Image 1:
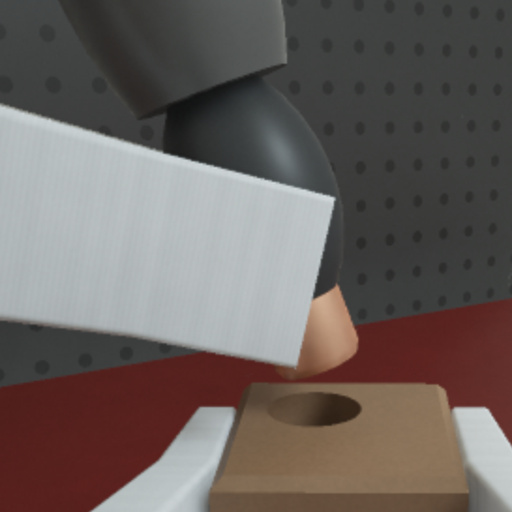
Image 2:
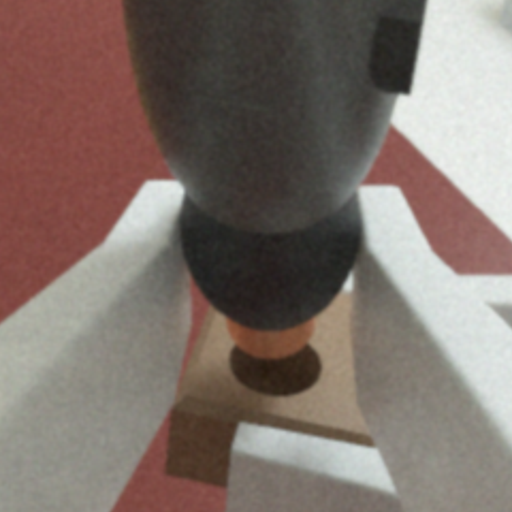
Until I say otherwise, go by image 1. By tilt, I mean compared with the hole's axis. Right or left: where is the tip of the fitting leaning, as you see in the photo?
right
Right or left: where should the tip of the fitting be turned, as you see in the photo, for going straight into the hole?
left
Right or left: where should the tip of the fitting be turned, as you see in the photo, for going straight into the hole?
left
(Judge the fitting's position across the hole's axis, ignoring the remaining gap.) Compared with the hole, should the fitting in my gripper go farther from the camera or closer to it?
It should go closer to the camera.
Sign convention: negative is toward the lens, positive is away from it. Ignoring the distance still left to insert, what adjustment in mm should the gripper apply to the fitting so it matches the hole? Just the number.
-1.6
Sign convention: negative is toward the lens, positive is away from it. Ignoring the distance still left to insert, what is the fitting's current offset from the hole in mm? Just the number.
1.6
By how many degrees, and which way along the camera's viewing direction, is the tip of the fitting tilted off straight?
4° toward the camera
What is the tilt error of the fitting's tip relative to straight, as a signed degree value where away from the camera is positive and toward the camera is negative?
-4°
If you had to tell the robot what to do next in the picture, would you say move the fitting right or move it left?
I'd say move it left.
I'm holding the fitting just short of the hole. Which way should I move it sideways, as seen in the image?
Left.
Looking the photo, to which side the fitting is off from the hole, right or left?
Right
